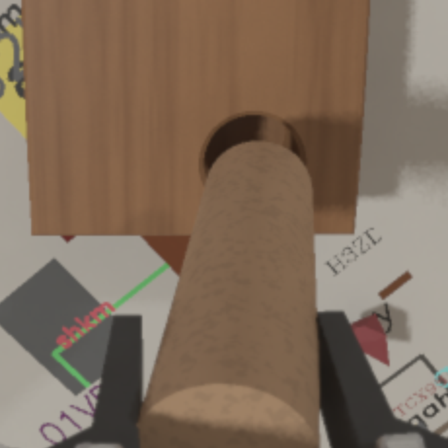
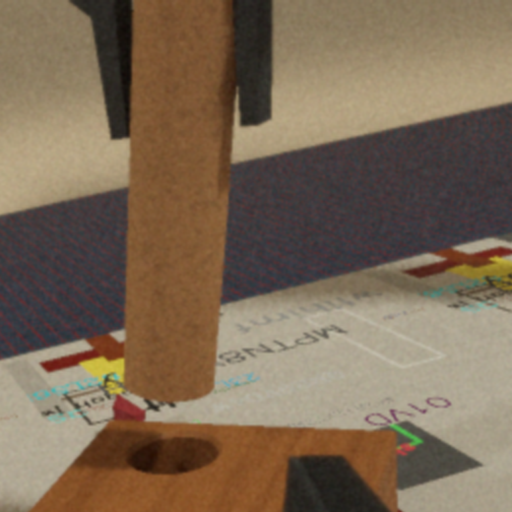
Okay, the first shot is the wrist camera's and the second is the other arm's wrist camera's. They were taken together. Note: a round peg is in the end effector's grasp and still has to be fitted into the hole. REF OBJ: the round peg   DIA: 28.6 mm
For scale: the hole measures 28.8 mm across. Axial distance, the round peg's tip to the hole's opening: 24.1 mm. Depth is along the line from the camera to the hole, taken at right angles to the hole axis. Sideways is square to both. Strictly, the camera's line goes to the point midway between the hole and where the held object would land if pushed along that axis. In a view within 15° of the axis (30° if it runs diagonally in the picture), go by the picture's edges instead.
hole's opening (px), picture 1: (252,163)
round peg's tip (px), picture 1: (258,192)
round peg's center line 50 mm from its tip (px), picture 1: (248,277)
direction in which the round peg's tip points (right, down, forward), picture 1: [0.15, -0.34, 0.93]
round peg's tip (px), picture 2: (168,383)
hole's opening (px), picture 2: (173,451)
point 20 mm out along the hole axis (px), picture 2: (166,395)
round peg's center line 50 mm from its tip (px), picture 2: (176,225)
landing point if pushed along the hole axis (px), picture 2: (176,451)
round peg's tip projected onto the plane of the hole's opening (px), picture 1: (249,164)
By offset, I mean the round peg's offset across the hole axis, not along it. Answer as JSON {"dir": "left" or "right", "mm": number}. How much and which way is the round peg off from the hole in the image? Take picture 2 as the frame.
{"dir": "right", "mm": 1.0}
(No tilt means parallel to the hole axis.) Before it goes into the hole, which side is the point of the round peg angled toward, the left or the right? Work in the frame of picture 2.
It's angled toward the left.
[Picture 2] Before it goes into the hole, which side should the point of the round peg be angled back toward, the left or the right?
It should be angled back toward the right.
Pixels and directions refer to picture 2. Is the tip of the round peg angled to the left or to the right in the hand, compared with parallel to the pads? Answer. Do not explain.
left
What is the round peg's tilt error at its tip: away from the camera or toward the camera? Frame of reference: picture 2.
The tip is off by 2° away from the camera.
